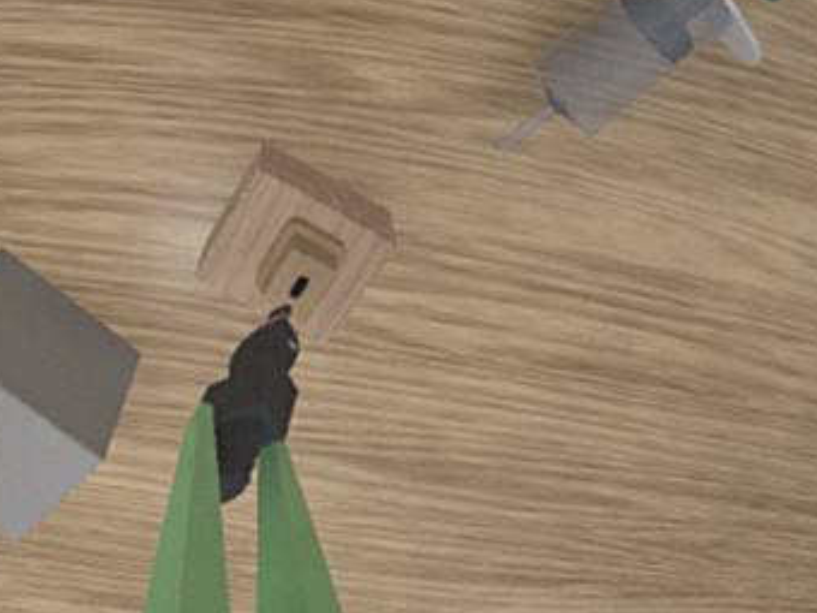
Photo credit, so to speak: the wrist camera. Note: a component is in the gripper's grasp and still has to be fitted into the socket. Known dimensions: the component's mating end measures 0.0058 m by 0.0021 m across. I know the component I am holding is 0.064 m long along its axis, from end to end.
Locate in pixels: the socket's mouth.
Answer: (299, 287)

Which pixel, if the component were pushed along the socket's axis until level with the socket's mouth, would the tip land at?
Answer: (283, 285)

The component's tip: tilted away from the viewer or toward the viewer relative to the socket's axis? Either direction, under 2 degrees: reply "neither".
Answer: neither

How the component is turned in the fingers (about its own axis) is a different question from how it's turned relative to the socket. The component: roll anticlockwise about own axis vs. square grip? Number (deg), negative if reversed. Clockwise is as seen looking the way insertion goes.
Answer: -29.3

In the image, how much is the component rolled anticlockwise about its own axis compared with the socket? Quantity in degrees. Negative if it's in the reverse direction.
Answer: -29.7

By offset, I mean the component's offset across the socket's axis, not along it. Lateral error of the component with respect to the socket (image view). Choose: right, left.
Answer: Left

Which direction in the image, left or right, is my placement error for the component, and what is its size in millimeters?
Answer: Left, 3.6 mm

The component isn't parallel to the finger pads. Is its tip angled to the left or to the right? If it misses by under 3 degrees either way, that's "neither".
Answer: Right

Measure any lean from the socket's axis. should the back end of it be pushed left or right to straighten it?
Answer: right

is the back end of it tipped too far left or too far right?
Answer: left

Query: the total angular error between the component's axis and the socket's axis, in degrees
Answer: 6.9
